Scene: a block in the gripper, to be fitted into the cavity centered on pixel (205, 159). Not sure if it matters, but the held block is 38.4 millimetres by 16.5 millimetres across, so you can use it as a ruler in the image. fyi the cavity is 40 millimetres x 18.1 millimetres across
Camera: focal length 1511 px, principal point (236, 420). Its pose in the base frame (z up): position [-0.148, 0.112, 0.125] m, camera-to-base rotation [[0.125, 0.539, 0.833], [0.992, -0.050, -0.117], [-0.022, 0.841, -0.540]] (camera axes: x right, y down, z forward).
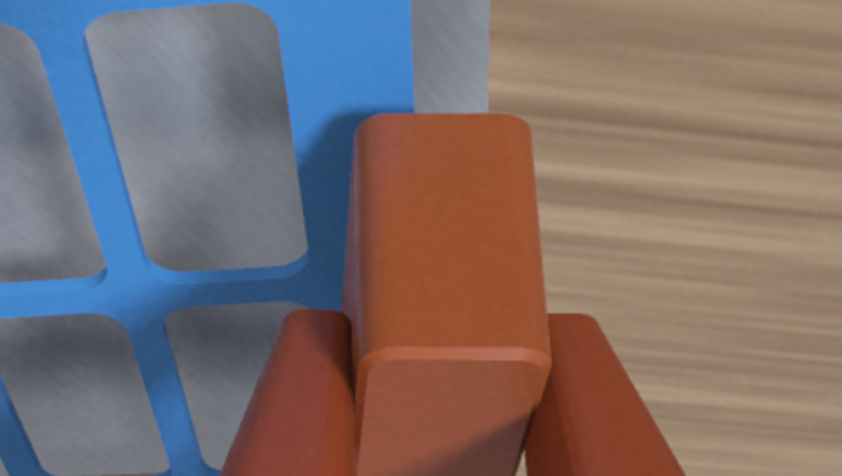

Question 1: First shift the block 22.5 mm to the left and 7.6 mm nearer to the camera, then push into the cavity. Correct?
Not yet. Swing the block's back end 5 degrees nearer to the camera, pivoting on its leading end. Roll it 6 degrees anticlockwise, as seen from its back end. Then make that move, and guide it straight in.
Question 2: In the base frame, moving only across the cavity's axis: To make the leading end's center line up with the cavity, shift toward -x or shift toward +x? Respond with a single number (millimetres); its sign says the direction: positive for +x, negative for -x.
-9.2
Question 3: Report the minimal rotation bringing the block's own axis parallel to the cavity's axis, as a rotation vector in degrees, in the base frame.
[-1, -5, 0]
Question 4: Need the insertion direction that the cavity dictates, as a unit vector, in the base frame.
[0.00, 0.00, -1.00]
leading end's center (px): (427, 226)
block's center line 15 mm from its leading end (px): (433, 353)
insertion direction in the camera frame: [0.02, -0.84, 0.54]
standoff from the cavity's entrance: 2.9 mm
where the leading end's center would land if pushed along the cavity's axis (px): (425, 205)
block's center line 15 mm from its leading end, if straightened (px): (434, 345)
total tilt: 5 degrees
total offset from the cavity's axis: 23.8 mm
